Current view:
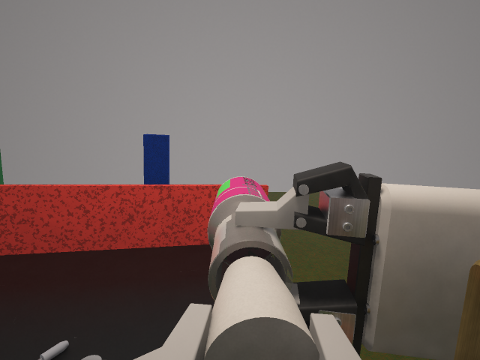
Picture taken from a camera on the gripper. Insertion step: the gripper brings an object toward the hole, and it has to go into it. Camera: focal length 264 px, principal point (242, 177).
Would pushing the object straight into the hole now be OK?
Yes. It's lined up and straight, so push it straight in.
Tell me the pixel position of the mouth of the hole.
(250, 280)
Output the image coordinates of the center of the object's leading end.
(250, 282)
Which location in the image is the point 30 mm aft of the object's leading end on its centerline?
(257, 336)
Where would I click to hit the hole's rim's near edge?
(246, 247)
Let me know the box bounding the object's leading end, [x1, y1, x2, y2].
[223, 256, 278, 307]
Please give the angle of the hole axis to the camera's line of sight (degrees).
30°
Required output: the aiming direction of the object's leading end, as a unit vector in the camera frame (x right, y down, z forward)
[-0.04, -0.15, 0.99]
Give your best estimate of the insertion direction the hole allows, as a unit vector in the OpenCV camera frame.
[-0.04, -0.15, 0.99]
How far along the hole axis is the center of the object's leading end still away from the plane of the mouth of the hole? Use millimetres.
1.5 mm
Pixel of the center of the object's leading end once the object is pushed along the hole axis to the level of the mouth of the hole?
(250, 280)
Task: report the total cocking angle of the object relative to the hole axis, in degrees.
0°
